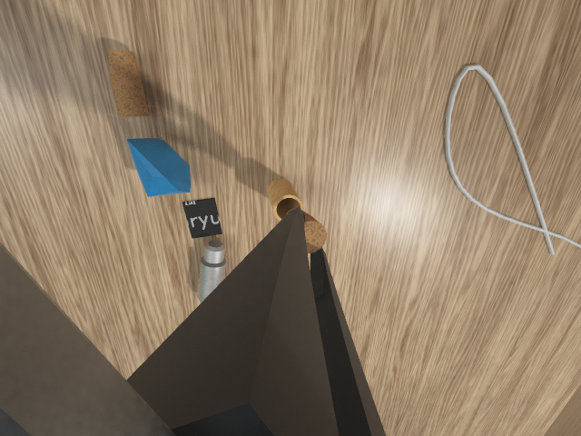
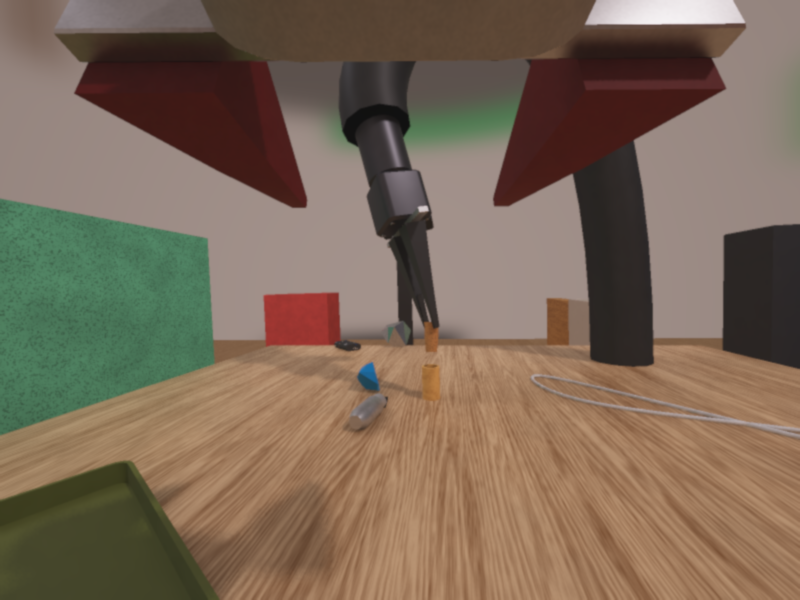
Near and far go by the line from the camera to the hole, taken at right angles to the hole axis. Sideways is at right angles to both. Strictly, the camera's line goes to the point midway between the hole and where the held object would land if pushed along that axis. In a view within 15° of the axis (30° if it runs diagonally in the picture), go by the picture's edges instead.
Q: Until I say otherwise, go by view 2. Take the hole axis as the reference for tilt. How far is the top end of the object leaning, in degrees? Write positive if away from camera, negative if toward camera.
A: +9°
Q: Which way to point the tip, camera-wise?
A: Away from the camera.
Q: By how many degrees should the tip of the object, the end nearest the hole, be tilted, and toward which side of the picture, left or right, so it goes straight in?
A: 2° to the right
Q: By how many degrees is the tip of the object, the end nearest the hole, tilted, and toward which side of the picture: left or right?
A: 2° to the left
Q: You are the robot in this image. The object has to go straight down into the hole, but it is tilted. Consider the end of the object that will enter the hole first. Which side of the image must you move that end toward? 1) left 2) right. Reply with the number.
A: 2
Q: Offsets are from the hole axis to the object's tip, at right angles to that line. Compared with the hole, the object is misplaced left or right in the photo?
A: Right
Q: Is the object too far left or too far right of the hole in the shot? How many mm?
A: Right, 1.2 mm
